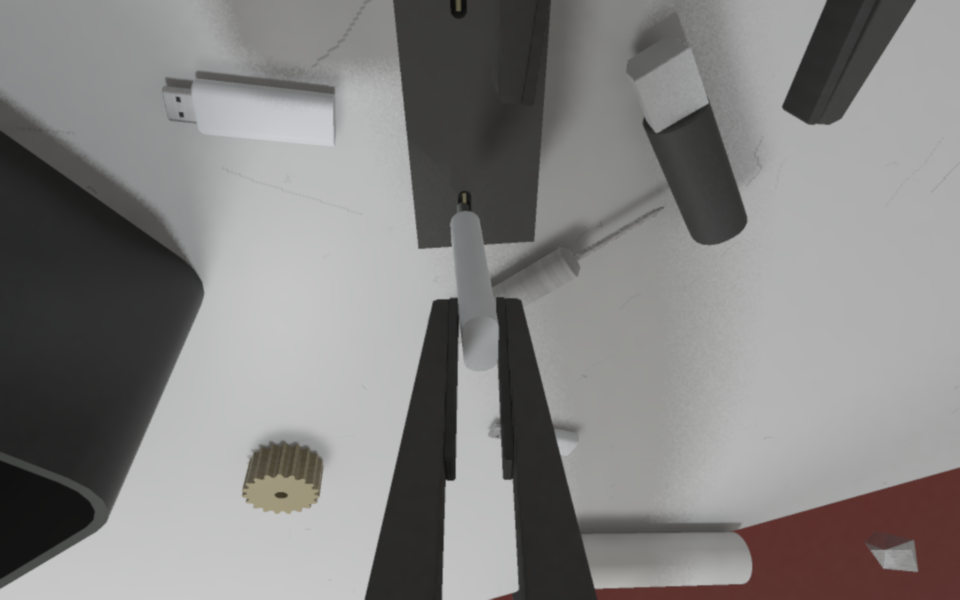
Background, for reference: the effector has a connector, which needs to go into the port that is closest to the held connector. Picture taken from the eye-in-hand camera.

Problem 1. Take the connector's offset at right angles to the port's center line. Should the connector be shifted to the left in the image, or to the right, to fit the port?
It should be shifted to the right.
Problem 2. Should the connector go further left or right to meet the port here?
right
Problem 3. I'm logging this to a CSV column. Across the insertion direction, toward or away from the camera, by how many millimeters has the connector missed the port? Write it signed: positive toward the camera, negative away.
4
